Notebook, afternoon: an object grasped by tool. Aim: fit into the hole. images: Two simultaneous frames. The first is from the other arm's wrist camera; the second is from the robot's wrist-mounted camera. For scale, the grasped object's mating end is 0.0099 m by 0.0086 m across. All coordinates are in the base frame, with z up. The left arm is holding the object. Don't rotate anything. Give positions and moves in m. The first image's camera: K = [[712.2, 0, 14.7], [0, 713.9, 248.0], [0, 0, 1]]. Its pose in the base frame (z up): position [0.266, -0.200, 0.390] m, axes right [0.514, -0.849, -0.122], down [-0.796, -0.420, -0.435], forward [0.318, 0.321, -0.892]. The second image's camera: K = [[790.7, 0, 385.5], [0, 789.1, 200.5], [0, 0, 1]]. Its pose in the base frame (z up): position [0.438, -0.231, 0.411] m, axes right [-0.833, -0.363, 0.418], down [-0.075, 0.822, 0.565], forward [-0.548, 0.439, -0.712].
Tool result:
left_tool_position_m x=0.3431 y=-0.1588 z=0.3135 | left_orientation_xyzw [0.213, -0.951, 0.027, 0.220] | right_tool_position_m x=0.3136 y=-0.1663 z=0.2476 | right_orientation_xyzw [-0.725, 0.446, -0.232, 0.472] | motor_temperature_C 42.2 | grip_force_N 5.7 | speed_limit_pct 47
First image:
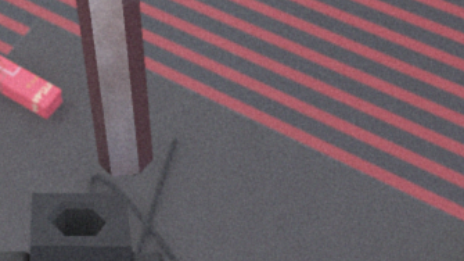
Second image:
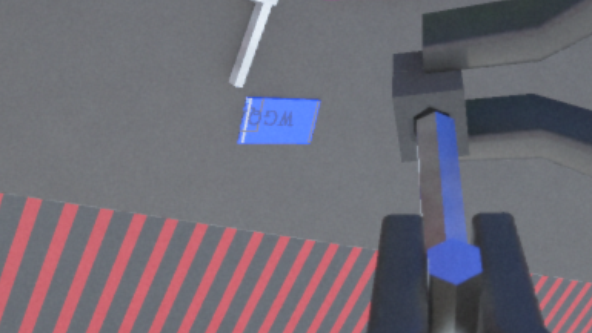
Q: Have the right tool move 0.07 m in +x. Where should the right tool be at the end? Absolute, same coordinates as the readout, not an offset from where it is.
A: x=0.3836 y=-0.1663 z=0.2476
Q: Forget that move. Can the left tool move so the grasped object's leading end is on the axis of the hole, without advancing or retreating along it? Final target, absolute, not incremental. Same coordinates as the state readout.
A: x=0.3400 y=-0.1512 z=0.3137
